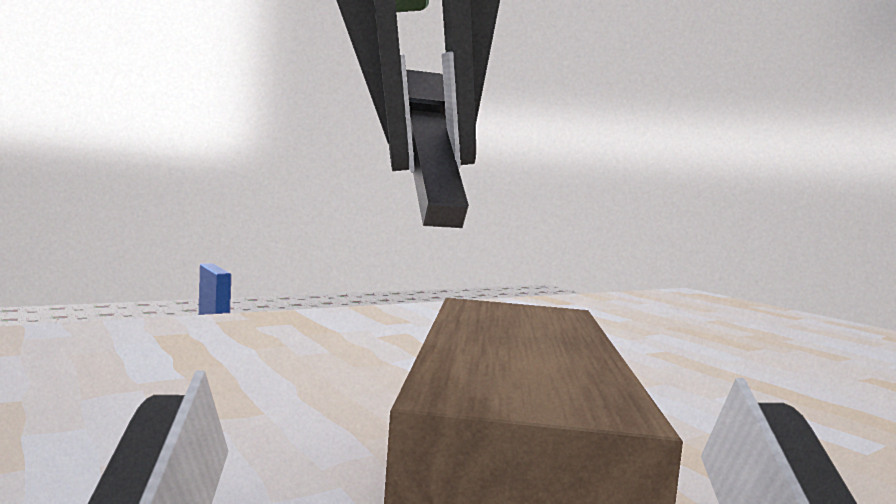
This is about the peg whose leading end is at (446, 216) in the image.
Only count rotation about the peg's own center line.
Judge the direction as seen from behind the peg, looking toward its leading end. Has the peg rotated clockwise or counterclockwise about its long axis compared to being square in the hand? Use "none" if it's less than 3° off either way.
Counterclockwise
